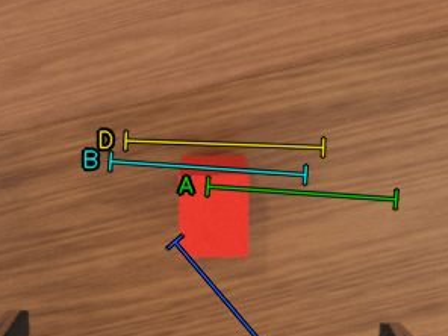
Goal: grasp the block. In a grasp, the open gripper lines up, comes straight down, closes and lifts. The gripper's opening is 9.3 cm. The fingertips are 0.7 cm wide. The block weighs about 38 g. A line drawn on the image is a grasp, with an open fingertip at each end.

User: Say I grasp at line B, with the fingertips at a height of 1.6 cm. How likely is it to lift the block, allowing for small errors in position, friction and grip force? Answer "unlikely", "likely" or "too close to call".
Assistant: likely
